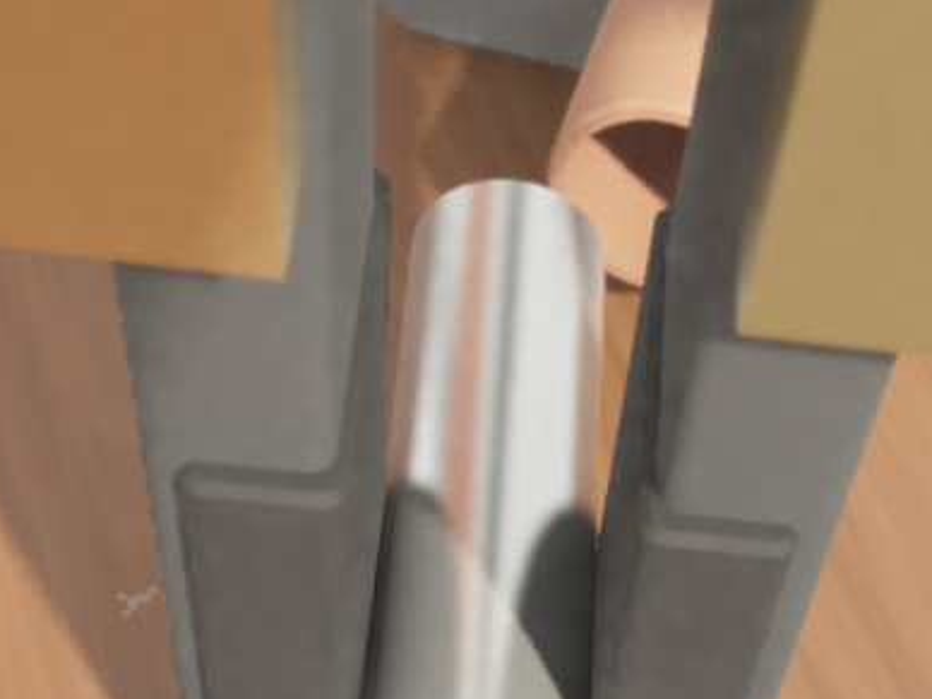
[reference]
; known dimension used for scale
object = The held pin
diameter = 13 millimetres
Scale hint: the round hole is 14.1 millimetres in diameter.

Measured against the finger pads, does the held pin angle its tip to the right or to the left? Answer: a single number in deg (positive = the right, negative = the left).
-1

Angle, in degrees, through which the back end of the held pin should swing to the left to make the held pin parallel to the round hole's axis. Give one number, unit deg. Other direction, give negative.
11

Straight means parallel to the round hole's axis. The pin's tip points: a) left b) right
a

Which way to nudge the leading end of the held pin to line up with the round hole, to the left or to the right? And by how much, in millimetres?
Right, 8.9 mm

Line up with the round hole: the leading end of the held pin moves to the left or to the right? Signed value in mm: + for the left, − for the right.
-8.9
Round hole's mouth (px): (661, 204)
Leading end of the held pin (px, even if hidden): (509, 239)
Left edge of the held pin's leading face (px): (442, 222)
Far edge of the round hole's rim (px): (633, 274)
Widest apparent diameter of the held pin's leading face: 136 px
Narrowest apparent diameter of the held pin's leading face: 105 px
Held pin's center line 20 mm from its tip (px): (494, 454)
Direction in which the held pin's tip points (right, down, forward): [-0.01, -0.82, 0.58]
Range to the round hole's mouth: 14.8 cm
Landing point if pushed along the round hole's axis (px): (536, 170)
